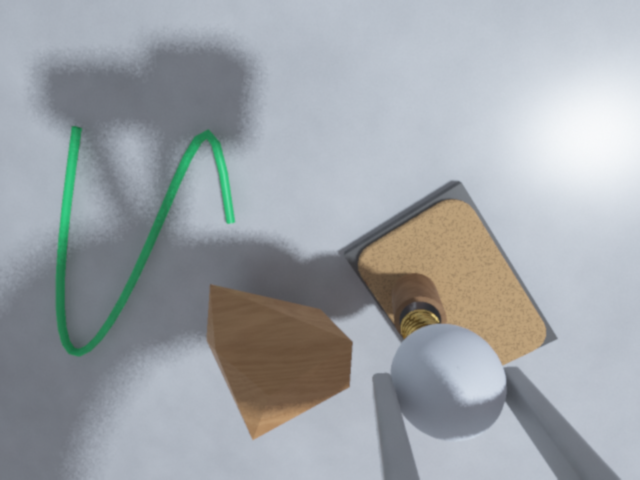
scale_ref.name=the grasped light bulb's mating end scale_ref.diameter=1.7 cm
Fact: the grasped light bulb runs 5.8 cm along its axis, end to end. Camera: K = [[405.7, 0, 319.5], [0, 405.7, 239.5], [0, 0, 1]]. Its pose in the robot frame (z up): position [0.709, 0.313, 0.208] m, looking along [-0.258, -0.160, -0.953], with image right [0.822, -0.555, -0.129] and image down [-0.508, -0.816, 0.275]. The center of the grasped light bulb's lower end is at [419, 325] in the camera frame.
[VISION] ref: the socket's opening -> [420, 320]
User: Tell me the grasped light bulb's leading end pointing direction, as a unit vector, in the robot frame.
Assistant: [-0.11, 0.07, -0.99]
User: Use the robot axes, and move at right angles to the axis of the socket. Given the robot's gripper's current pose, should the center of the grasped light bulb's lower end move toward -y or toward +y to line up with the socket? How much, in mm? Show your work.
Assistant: Move to the right ≈ 0.9 mm, along [0.95, -0.33, 0.00]
Move further from the camera ≈ -0.8 mm, along [-0.33, -0.95, 0.00]
y: 0.9 × -0.33 + -0.8 × -0.95 = 0.5 mm
So: +y, 0.5 mm
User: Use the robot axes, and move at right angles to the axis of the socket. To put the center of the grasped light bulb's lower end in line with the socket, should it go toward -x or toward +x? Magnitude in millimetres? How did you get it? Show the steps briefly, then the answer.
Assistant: Move to the right ≈ 0.9 mm, along [0.95, -0.33, 0.00]
Move further from the camera ≈ -0.8 mm, along [-0.33, -0.95, 0.00]
x: 0.9 × 0.95 + -0.8 × -0.33 = 1.1 mm
So: +x, 1.1 mm
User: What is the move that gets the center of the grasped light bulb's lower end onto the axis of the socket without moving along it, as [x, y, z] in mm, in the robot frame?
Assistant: [1.1, 0.5, 0.0]
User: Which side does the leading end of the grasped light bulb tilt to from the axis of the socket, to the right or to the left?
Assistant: Left
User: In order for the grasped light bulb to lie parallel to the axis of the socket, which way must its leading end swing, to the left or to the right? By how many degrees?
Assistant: Right, 7 deg
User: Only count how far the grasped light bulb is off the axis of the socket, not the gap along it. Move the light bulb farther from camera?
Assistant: No
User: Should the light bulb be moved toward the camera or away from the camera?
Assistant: toward the camera
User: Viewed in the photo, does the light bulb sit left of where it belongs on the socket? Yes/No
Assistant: Yes
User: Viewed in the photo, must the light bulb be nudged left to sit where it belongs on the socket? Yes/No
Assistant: No
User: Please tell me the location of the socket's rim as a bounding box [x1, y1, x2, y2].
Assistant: [399, 301, 441, 338]
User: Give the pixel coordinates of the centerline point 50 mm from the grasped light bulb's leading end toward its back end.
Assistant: [456, 400]
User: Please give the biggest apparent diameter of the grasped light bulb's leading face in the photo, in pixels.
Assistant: 36 px
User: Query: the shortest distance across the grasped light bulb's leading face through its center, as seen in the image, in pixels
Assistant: 31 px
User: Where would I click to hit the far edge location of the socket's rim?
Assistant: [424, 338]
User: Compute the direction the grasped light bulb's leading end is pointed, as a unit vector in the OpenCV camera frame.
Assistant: [0.00, -0.27, 0.96]
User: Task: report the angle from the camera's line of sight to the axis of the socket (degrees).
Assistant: 28 deg
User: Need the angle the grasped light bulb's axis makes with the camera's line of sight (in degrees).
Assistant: 31 deg
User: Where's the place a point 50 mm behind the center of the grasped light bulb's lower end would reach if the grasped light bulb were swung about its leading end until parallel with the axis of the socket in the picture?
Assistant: [435, 400]
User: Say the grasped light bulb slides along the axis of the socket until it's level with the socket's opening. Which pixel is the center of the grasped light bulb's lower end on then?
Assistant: [418, 322]
